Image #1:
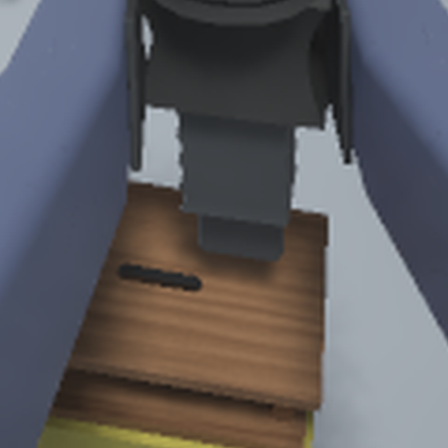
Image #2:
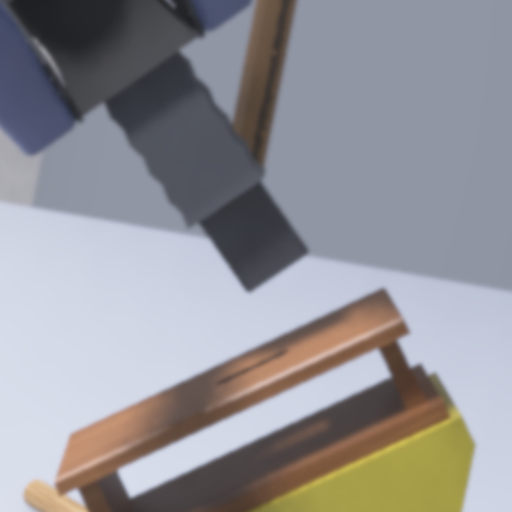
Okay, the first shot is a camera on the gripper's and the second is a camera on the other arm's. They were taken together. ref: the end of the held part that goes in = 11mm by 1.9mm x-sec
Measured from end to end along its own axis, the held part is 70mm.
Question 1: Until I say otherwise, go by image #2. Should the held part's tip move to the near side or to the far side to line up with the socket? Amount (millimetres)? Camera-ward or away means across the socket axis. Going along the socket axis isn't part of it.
1.6 mm to the far side
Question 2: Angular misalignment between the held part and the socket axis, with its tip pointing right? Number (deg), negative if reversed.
9
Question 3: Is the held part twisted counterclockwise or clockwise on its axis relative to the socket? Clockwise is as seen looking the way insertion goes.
clockwise
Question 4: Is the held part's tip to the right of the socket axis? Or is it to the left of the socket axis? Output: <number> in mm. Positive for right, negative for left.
9.3
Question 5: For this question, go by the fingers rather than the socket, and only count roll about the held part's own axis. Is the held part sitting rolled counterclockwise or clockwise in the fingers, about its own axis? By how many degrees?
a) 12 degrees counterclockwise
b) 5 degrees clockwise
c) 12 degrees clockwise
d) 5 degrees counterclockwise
c
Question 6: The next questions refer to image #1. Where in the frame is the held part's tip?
(240, 250)
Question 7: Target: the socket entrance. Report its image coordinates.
(159, 277)
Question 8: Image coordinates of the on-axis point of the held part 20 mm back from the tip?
(238, 153)
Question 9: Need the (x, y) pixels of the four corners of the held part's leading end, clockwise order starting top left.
(202, 238), (280, 249), (278, 262), (200, 250)
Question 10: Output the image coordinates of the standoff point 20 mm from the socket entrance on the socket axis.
(178, 188)
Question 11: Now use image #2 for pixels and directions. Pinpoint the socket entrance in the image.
(252, 367)
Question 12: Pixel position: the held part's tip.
(278, 272)
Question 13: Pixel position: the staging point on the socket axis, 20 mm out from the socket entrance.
(193, 243)
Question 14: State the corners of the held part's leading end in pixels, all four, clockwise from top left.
(249, 291), (308, 252), (307, 254), (249, 293)
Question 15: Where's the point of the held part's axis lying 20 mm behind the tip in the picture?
(199, 159)
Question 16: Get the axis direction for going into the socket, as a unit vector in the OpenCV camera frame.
[0.43, 0.90, 0.02]
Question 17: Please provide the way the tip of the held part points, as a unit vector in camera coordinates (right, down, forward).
[0.57, 0.82, 0.02]
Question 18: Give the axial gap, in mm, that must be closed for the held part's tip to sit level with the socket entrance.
11.0 mm
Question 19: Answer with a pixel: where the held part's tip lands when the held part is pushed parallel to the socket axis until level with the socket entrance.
(311, 341)
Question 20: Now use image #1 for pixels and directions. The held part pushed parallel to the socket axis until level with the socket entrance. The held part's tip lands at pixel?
(228, 297)
